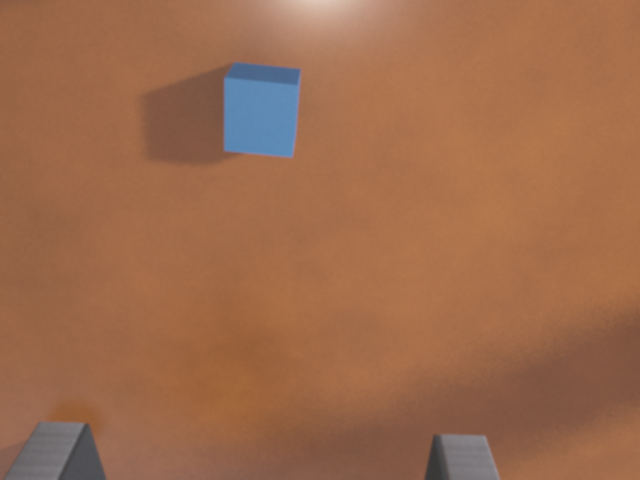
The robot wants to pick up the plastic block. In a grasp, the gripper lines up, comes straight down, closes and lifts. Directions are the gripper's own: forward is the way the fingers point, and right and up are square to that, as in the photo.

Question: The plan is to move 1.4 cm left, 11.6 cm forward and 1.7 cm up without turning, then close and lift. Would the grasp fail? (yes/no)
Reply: no

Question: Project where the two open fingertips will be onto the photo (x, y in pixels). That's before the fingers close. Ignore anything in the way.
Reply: (173, 144) and (345, 149)

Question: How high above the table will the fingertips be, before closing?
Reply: 0.6 cm

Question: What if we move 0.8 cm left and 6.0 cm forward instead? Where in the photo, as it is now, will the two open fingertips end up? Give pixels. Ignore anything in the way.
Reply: (150, 272) and (366, 279)
